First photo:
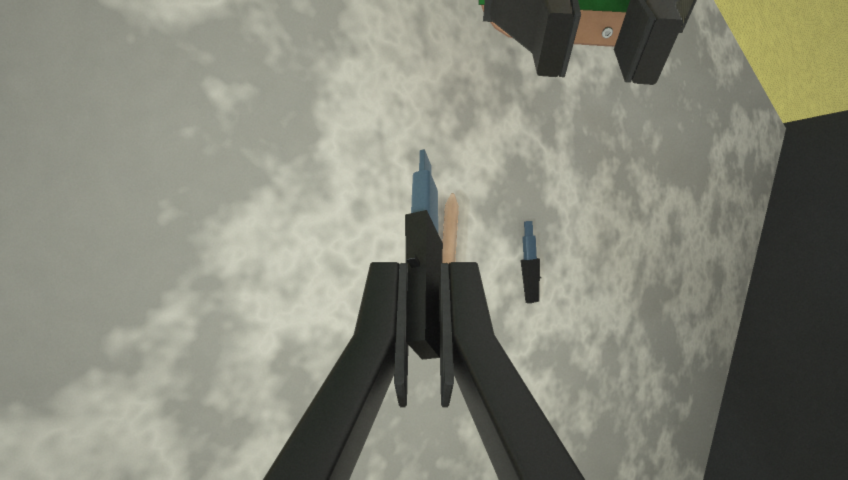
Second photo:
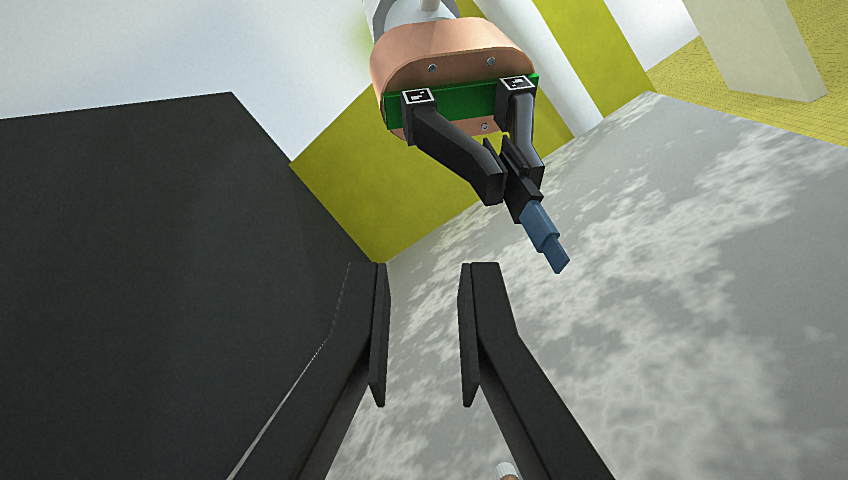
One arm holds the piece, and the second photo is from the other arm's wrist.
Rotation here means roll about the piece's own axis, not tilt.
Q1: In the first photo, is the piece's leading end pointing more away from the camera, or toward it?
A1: away
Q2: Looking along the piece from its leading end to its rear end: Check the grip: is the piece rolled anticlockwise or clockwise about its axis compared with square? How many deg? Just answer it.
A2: clockwise, 18 degrees
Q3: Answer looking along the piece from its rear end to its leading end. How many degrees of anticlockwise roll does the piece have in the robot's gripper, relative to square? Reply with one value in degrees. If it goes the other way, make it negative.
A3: 18
